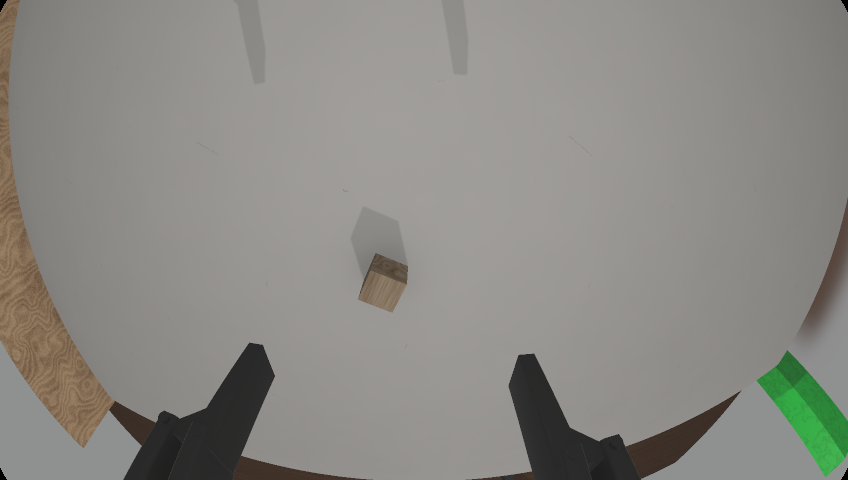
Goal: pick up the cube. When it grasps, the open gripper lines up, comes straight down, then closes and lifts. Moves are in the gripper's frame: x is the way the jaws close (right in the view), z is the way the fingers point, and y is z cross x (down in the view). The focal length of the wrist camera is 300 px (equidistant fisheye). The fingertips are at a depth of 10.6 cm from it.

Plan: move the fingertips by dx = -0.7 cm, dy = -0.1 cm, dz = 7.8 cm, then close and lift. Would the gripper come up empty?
No
